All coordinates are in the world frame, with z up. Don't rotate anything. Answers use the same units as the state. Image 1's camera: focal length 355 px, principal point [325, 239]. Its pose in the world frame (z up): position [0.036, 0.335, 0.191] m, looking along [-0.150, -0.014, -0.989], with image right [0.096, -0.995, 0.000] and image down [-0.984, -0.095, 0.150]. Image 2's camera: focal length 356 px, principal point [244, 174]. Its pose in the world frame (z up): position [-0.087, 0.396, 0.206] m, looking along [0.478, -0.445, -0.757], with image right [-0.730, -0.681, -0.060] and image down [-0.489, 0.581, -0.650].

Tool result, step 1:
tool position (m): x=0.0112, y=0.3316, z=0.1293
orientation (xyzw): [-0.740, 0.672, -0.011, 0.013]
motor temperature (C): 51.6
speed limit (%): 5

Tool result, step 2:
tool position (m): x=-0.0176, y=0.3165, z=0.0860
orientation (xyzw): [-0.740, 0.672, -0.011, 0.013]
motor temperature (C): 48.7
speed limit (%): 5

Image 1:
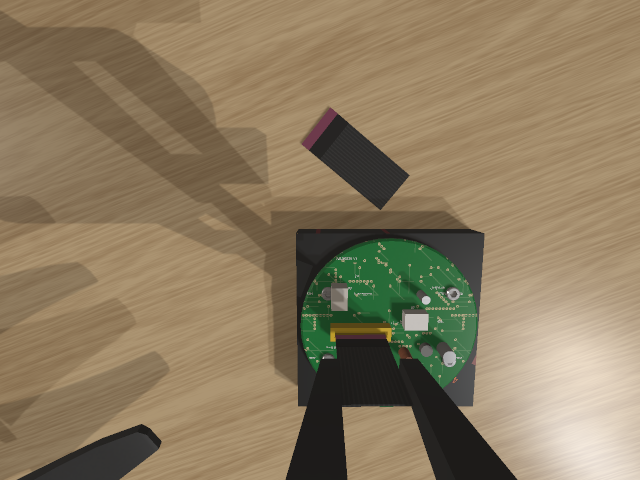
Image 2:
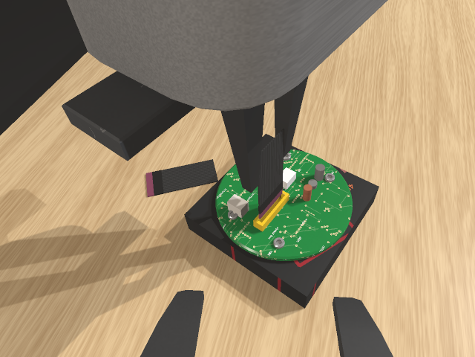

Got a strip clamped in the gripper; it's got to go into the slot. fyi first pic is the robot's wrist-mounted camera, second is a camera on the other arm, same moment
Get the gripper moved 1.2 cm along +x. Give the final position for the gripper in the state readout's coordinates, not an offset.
x=-0.0056, y=0.3165, z=0.0860
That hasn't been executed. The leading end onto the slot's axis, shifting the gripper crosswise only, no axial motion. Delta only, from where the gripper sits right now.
x=-0.0001, y=-0.0005, z=0.0000
